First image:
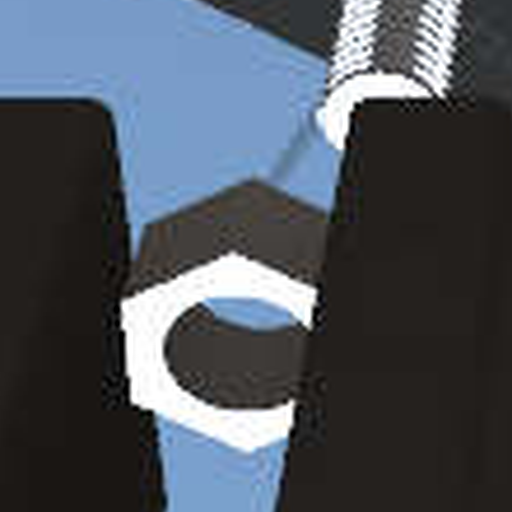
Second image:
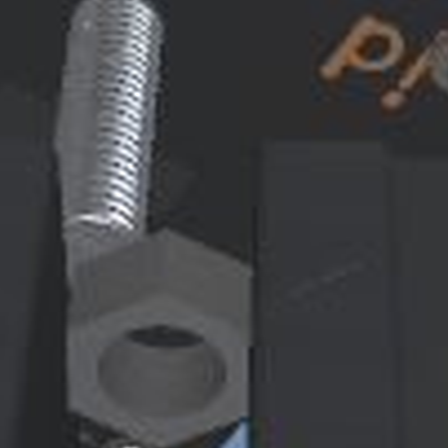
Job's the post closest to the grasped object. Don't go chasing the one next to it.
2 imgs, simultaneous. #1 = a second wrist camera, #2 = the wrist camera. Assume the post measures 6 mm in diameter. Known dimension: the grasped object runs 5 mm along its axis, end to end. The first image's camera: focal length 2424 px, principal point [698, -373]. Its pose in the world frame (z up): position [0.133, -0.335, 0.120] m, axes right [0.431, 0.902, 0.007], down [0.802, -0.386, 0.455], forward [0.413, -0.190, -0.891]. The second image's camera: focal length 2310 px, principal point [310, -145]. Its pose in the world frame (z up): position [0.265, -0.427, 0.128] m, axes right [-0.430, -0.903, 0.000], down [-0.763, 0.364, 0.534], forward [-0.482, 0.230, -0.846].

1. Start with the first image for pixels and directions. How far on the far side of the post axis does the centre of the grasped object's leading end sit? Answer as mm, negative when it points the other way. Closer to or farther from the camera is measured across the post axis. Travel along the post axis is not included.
4
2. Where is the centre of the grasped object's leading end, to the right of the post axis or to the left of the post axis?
Left
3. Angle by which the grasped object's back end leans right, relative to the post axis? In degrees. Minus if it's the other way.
0
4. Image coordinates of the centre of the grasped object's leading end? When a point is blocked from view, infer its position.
[259, 271]
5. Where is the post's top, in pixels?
[382, 120]
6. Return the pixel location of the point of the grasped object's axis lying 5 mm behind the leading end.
[241, 353]
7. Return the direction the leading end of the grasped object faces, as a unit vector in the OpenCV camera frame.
[-0.01, -0.45, 0.89]
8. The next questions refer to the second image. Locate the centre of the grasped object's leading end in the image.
[167, 303]
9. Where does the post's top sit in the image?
[89, 256]
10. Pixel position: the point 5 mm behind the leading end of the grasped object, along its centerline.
[161, 371]
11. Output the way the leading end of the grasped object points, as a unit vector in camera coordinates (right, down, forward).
[0.00, -0.53, 0.85]
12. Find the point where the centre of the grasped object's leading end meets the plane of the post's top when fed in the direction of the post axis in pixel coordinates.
[173, 218]
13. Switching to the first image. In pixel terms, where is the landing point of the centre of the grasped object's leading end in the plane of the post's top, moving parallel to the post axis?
[282, 169]
